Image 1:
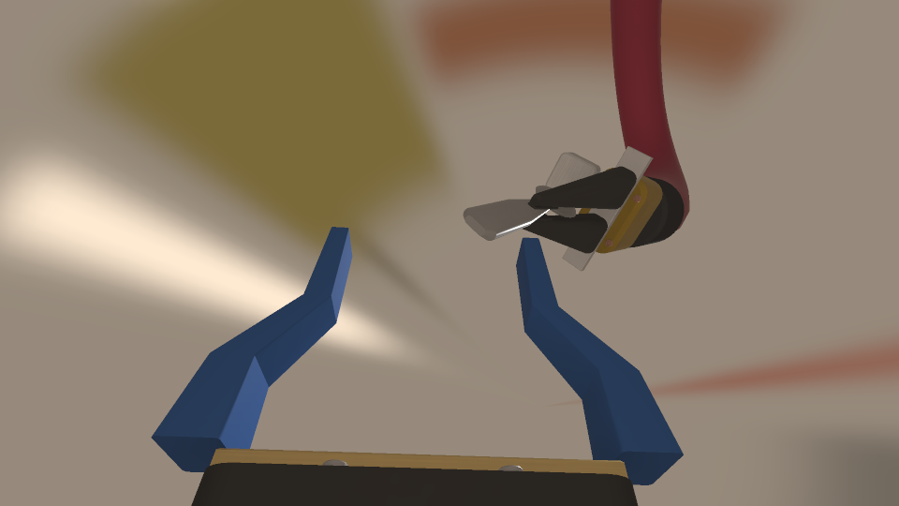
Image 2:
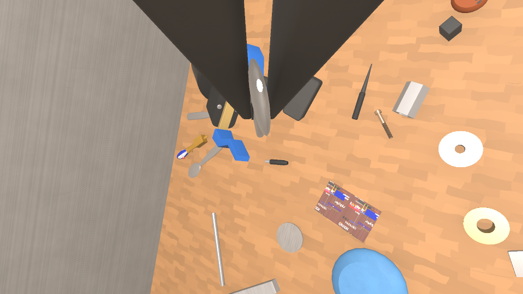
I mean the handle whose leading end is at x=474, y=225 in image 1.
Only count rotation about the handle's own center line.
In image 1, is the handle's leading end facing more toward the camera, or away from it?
toward

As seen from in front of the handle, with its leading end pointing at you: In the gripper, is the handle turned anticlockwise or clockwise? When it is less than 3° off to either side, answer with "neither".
clockwise

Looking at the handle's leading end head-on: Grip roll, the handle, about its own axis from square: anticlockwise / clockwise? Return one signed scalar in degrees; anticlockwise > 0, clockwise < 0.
-12
